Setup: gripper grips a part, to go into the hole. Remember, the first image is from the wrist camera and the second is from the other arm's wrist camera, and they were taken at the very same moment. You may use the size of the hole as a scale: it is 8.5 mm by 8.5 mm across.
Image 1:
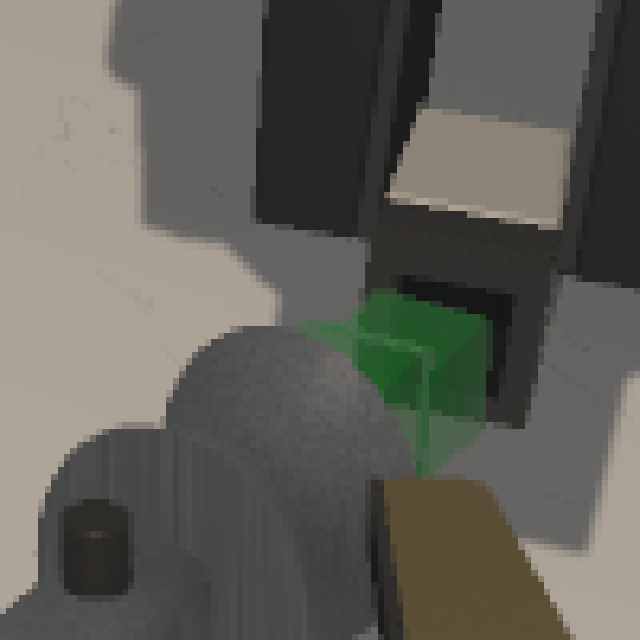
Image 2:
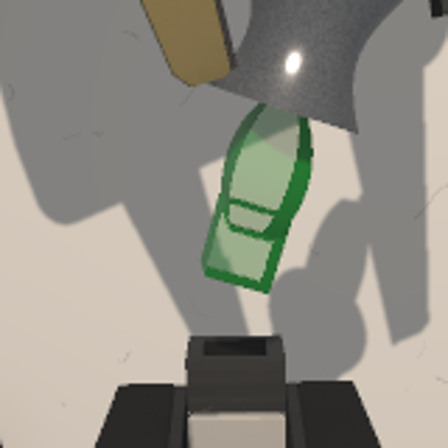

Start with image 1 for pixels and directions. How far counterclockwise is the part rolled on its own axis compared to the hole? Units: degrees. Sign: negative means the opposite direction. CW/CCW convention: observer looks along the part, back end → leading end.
+5

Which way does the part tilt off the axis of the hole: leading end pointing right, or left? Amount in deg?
right, 17°

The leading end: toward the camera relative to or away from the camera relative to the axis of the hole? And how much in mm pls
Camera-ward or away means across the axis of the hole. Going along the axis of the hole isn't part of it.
toward, 4 mm
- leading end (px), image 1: (434, 356)
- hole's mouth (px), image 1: (447, 336)
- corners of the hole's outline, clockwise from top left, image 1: (395, 273), (515, 295), (499, 399), (381, 377)
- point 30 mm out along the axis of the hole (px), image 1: (375, 565)
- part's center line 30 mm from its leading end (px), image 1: (210, 559)
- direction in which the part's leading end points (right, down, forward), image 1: [0.50, -0.41, 0.76]
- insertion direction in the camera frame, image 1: [0.21, -0.49, 0.85]
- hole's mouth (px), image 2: (235, 347)
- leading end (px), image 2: (233, 278)
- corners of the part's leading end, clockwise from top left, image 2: (201, 264), (259, 280), (267, 294), (205, 276)
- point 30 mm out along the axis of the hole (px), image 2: (230, 99)
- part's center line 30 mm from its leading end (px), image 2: (309, 20)
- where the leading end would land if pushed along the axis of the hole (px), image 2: (234, 354)
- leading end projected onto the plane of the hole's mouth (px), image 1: (455, 290)
